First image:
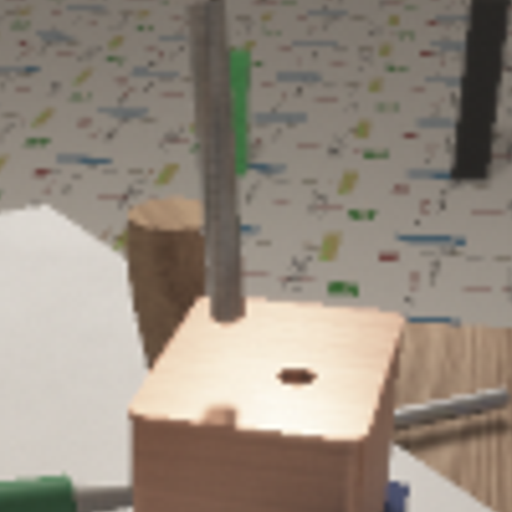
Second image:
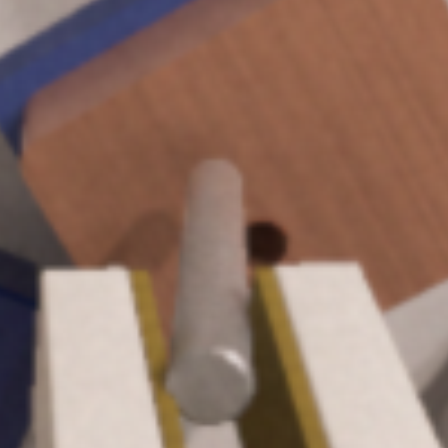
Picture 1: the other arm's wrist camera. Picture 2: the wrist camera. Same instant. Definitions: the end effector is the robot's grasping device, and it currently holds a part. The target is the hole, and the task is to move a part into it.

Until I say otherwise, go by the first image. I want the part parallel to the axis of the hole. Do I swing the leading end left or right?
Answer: left
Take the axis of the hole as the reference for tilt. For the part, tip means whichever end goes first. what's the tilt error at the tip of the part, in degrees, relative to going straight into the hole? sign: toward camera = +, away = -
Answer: -4°
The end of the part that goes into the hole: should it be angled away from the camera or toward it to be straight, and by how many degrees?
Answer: Toward the camera, 4°
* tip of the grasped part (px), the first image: (227, 317)
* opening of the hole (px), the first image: (296, 376)
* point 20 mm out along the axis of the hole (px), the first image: (301, 269)
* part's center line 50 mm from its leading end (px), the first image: (206, 18)
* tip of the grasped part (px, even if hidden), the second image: (214, 184)
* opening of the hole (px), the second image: (261, 246)
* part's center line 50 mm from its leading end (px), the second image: (211, 296)
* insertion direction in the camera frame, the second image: [0.08, -0.31, 0.95]
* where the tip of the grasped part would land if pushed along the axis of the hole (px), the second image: (205, 166)
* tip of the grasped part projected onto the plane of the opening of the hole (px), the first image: (227, 372)
